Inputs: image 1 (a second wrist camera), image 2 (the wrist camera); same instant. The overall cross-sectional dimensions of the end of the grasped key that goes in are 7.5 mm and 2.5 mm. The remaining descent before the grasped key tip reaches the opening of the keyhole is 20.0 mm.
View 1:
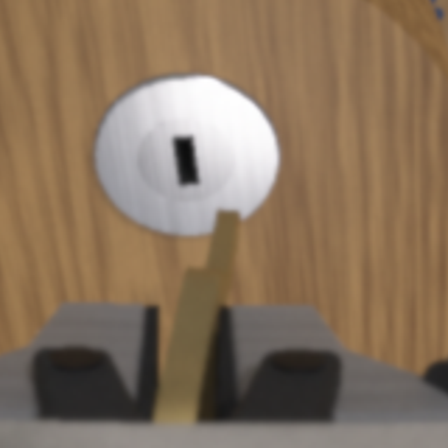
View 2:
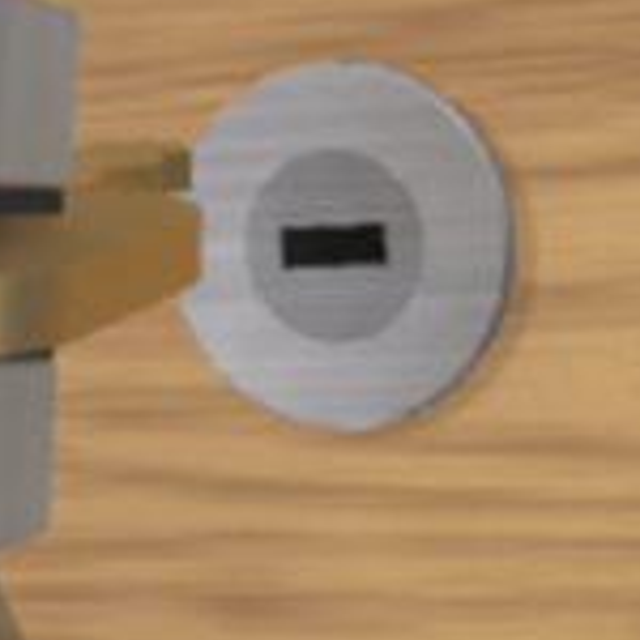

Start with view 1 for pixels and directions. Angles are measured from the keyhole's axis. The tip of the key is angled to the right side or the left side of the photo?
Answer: It is angled to the right side.

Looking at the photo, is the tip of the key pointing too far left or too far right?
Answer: It's pointing too far right.

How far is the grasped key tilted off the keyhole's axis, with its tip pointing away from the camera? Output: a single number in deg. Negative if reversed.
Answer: -3

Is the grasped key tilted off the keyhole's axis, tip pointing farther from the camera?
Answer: no

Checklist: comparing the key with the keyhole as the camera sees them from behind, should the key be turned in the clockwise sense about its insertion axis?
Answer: No

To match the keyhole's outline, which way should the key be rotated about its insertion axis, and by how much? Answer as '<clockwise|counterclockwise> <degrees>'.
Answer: counterclockwise 7

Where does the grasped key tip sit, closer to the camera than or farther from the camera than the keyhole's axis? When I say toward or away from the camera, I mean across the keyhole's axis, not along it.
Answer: closer

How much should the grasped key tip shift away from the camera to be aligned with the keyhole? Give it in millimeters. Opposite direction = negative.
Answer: +4.1

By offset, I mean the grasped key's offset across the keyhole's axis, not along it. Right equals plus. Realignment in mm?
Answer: -6.0 mm

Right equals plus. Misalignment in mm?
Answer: 6.0 mm
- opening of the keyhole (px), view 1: [186, 160]
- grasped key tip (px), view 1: [229, 220]
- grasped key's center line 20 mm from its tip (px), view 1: [209, 328]
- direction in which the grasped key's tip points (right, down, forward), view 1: [0.10, -0.53, 0.85]
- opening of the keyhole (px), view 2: [333, 246]
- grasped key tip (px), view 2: [166, 160]
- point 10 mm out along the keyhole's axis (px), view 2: [278, 254]
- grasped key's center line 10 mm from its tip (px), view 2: [100, 182]
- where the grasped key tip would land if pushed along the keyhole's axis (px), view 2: [286, 154]
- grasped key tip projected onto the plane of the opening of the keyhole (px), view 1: [231, 137]
